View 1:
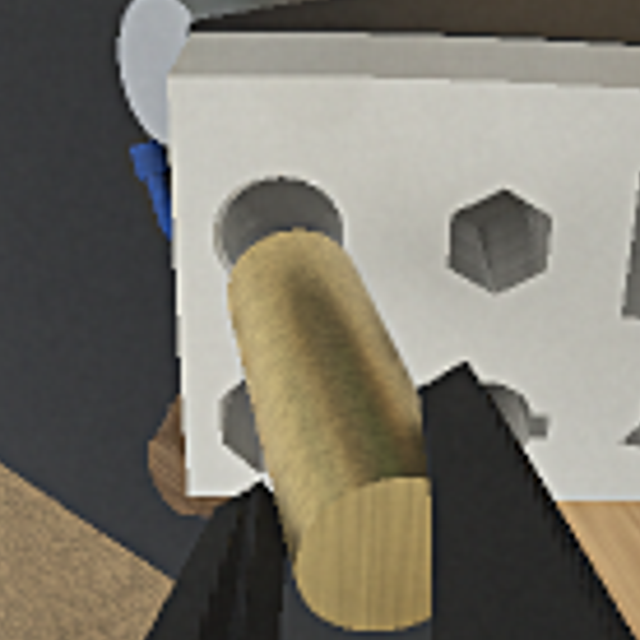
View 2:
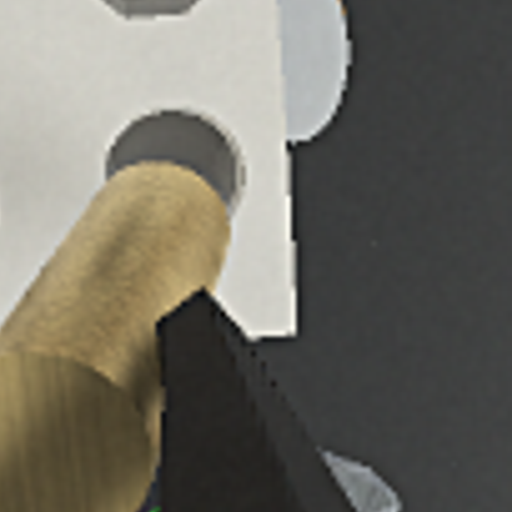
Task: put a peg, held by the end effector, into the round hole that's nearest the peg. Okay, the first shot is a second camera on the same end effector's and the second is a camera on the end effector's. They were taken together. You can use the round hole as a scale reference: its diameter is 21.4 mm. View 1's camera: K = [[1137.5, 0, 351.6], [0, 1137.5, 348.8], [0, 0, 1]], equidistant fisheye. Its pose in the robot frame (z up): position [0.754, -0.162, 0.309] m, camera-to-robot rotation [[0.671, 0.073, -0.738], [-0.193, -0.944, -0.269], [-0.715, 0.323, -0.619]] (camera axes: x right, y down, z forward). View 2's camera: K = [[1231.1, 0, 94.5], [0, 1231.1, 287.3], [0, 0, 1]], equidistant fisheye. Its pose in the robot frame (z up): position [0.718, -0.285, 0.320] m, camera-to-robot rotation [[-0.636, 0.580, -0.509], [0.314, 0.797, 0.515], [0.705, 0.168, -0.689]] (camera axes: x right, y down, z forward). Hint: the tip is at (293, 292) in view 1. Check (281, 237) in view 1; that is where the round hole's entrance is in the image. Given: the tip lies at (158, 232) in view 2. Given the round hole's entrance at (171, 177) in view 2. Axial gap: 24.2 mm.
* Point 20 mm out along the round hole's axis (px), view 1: (275, 288)
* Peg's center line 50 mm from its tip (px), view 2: (80, 384)
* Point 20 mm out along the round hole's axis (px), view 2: (177, 212)
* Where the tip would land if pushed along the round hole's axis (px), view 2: (153, 187)
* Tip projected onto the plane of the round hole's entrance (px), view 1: (299, 230)

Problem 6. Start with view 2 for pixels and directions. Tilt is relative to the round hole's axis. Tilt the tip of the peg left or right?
Left

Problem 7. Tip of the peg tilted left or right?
Right

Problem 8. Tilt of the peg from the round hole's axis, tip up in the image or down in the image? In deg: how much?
Up, 2°

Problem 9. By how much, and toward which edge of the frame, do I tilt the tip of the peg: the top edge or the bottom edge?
2° toward the bottom edge

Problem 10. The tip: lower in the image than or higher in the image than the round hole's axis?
Lower

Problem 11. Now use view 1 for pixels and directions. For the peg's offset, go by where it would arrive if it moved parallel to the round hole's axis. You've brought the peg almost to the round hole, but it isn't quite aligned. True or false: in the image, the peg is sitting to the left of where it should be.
False
